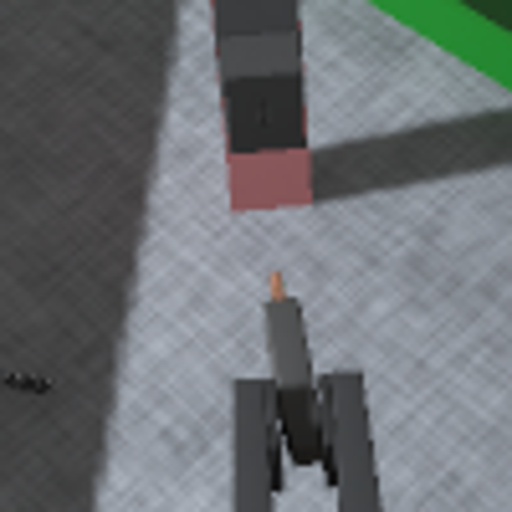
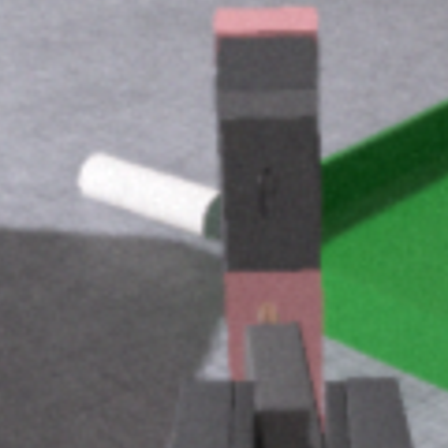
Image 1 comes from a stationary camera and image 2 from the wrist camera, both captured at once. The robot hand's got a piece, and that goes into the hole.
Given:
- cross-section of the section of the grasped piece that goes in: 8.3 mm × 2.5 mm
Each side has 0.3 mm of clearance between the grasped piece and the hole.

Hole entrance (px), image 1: (263, 113)
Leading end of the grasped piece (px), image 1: (275, 282)
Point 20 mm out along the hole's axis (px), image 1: (270, 194)
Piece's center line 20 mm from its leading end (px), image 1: (291, 368)
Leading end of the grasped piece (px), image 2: (267, 328)
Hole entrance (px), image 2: (268, 193)
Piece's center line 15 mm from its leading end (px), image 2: (278, 389)
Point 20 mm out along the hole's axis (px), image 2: (269, 251)
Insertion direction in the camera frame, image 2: [0.01, -0.37, 0.93]
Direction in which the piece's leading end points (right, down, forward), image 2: [-0.08, -0.36, 0.93]
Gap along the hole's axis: 4.01 cm
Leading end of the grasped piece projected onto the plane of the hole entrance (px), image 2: (266, 200)
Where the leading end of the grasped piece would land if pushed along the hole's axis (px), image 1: (262, 116)

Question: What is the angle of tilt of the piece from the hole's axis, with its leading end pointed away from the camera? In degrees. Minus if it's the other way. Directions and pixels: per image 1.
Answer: 0

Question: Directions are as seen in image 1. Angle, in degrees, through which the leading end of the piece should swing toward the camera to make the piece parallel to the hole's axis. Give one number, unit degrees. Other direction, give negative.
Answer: 0

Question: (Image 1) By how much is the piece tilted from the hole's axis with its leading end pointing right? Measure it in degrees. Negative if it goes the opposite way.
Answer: -5

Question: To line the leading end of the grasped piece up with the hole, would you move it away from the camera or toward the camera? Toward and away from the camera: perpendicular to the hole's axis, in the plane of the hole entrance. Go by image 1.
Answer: Toward

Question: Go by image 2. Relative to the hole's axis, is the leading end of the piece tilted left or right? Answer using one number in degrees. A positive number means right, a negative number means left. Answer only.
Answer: -5

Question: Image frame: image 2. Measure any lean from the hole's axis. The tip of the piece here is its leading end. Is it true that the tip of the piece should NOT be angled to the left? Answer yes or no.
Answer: yes

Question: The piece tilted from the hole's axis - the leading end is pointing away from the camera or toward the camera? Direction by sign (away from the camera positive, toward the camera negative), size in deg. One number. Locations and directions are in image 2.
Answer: 0

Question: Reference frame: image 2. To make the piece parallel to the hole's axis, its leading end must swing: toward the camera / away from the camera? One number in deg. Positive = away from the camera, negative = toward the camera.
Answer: 0
